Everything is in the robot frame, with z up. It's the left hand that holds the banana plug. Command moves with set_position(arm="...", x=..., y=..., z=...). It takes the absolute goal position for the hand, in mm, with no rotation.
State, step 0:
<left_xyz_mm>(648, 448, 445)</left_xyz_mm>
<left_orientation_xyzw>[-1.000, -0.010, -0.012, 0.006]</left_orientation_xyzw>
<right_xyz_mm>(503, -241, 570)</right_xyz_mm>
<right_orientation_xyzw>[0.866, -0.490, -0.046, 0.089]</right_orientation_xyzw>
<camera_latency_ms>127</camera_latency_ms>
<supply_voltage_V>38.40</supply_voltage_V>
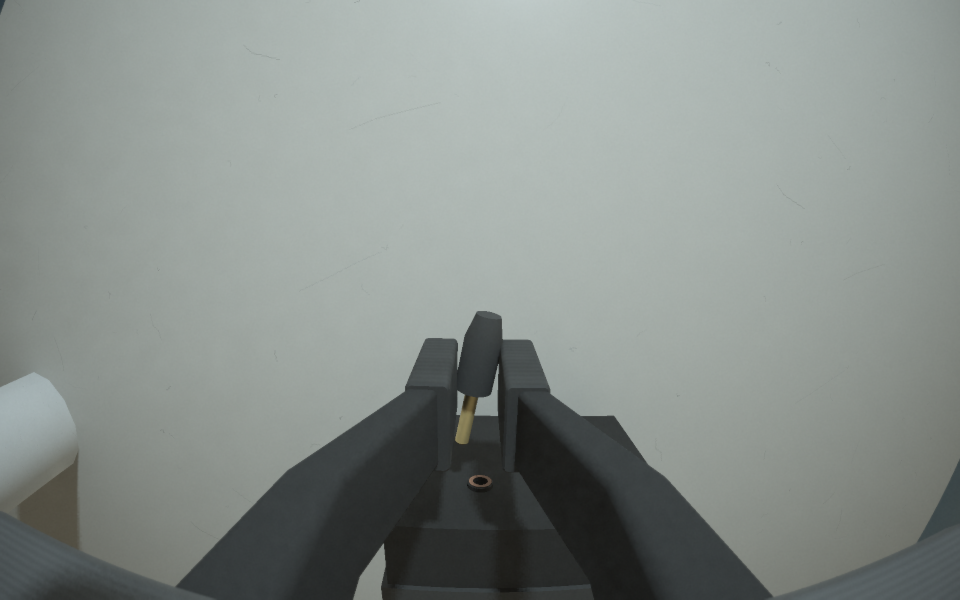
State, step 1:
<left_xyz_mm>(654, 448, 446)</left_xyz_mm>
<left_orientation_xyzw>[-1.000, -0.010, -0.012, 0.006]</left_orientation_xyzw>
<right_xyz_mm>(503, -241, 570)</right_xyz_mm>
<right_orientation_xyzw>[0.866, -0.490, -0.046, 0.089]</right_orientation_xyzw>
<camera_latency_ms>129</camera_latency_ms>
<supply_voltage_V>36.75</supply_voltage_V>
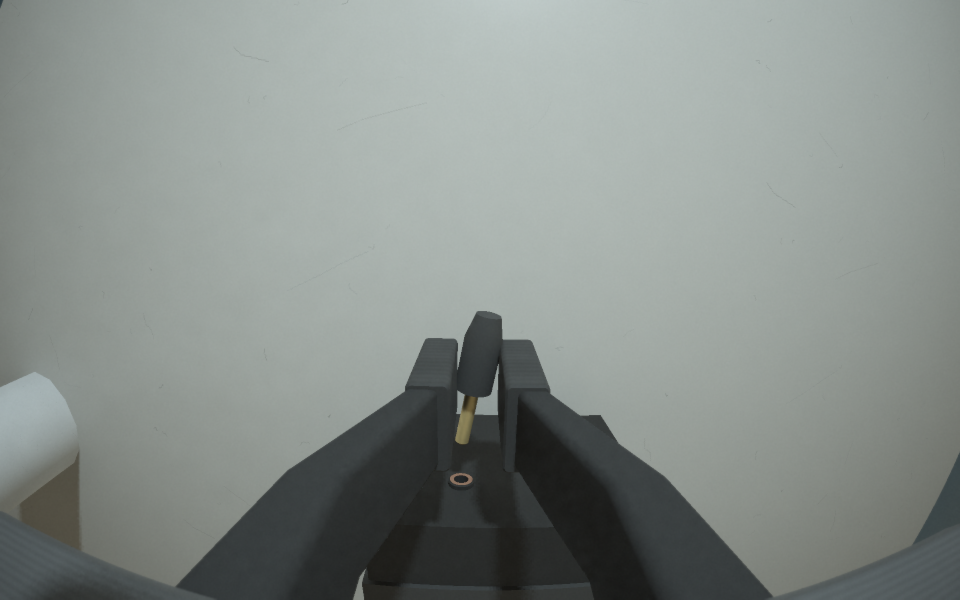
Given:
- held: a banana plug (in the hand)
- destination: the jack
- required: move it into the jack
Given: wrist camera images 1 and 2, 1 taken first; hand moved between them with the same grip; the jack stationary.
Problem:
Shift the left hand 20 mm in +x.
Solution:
set_position(arm="left", x=674, y=448, z=446)
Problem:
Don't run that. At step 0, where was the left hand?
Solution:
(648, 448, 445)
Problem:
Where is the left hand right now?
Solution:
(654, 448, 446)
